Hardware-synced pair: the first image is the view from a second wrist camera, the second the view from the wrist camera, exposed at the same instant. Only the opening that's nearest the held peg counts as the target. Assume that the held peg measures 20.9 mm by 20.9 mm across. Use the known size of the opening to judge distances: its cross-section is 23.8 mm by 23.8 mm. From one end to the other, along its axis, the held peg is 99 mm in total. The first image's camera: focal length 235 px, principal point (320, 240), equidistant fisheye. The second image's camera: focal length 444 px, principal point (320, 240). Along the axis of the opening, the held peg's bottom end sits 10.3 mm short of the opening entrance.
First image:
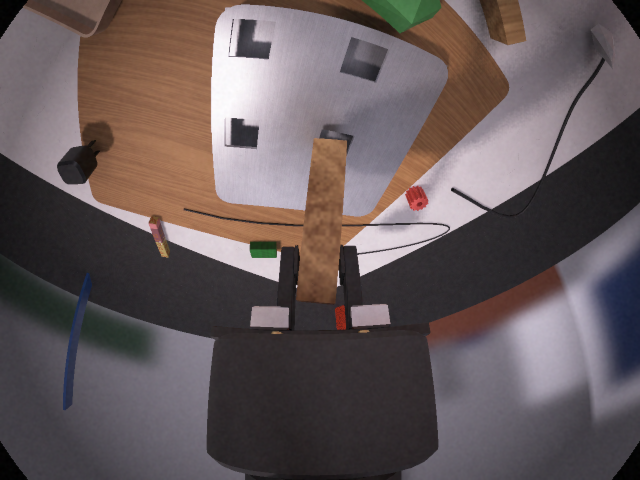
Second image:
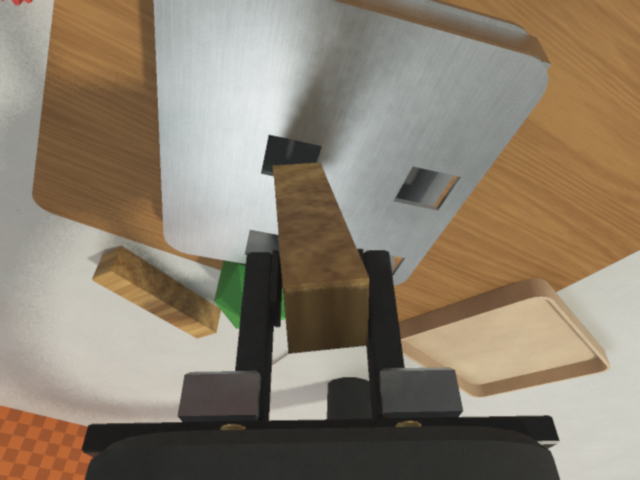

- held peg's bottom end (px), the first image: (330, 147)
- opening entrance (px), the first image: (333, 146)
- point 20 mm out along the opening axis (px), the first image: (337, 162)
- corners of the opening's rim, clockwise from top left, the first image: (321, 129), (354, 135), (344, 161), (313, 156)
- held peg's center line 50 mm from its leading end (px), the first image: (323, 218)
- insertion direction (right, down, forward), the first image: [-0.07, -0.82, 0.57]
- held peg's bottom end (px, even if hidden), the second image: (297, 186)
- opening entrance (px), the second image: (290, 160)
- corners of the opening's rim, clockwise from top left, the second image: (268, 134), (322, 146), (310, 184), (260, 173)
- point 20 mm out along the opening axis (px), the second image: (286, 192)
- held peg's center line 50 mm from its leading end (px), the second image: (308, 234)
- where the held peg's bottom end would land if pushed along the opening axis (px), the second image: (299, 170)
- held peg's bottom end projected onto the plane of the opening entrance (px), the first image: (328, 139)
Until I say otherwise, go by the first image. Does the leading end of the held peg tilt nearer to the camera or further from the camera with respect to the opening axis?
nearer
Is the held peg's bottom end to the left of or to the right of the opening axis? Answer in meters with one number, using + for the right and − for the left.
-0.0026
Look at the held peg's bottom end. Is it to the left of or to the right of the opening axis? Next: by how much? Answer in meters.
left, 0.0026 m
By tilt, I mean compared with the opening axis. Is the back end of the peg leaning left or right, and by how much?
Left, 14°
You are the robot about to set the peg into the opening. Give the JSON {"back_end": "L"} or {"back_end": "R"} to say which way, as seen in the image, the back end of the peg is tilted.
{"back_end": "L"}
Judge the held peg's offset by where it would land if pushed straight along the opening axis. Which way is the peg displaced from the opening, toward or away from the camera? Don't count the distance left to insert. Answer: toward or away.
toward
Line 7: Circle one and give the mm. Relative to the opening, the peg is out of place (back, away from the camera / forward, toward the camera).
Forward, toward the camera, 6.5 mm
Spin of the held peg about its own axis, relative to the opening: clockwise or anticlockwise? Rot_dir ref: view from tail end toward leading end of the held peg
anticlockwise
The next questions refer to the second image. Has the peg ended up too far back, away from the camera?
Yes
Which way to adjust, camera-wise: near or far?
Near.
